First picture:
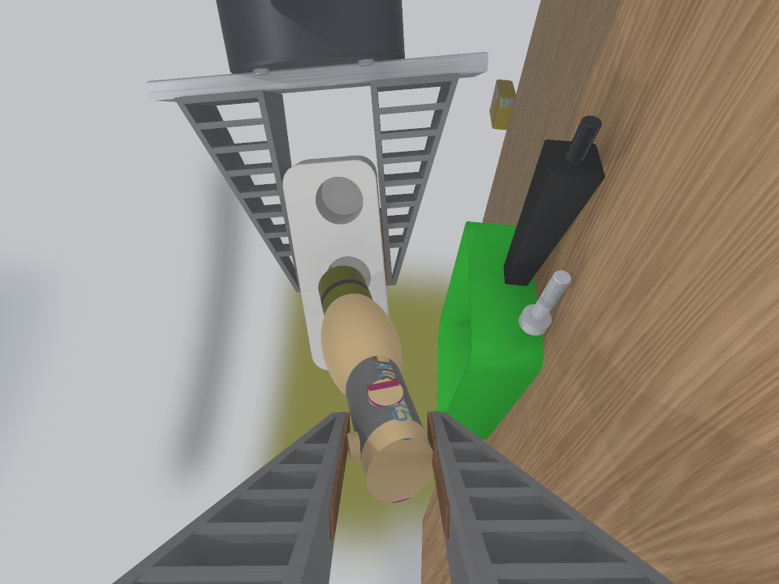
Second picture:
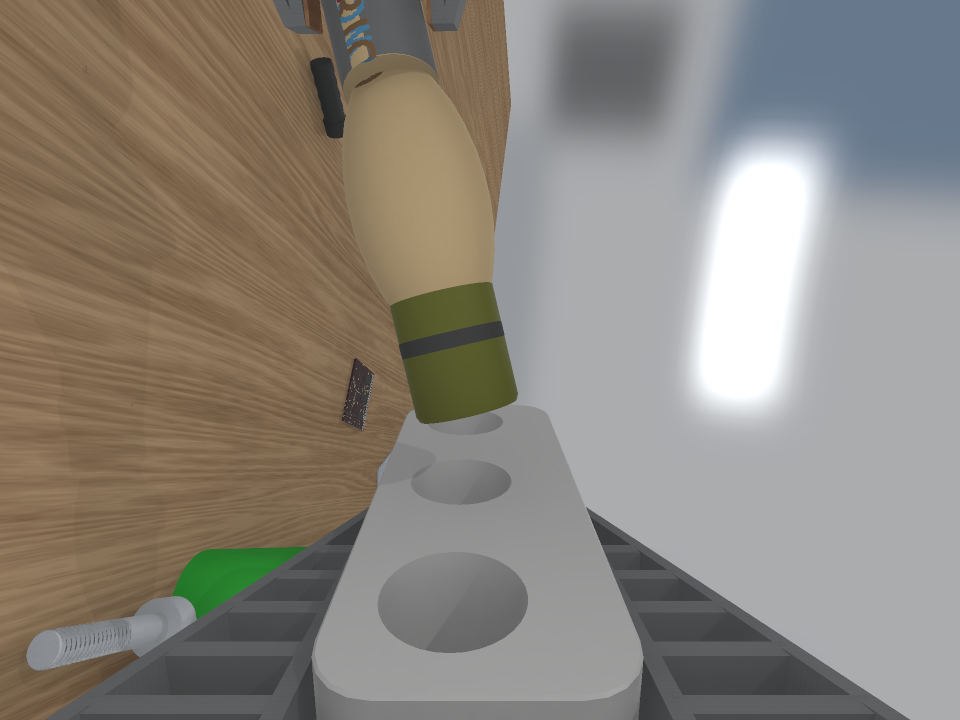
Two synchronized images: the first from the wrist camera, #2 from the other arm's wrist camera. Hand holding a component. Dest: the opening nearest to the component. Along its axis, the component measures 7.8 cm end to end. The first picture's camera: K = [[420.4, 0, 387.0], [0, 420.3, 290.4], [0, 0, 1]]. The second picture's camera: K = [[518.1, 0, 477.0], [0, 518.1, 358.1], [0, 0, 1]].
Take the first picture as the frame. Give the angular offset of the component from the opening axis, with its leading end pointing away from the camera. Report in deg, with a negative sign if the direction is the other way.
-6
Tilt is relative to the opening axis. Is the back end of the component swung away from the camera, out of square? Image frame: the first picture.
Yes
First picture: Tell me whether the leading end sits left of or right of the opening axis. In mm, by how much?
left, 2.0 mm
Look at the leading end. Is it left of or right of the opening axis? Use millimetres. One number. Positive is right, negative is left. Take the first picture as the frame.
-2.0
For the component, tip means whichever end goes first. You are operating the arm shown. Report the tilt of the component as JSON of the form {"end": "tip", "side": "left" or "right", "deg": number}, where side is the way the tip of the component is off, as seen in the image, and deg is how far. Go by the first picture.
{"end": "tip", "side": "left", "deg": 16}
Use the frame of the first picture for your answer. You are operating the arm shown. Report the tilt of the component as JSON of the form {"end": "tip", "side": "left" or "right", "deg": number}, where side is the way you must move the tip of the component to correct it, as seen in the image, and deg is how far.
{"end": "tip", "side": "right", "deg": 16}
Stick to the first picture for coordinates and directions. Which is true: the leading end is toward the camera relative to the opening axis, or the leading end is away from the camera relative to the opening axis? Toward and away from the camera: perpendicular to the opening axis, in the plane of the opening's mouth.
toward
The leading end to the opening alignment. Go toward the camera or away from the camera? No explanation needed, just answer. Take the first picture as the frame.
away
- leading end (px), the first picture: (341, 285)
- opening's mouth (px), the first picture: (348, 277)
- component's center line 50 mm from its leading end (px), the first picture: (372, 381)
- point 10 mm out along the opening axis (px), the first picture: (346, 287)
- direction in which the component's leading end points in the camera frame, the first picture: [-0.25, -0.52, 0.81]
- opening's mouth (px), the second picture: (461, 479)
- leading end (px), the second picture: (468, 410)
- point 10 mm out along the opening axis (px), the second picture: (460, 425)
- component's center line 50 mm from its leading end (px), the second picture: (397, 108)
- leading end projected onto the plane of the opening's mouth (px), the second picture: (468, 486)
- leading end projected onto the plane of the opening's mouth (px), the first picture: (344, 272)
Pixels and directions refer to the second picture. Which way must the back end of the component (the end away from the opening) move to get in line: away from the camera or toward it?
Toward it
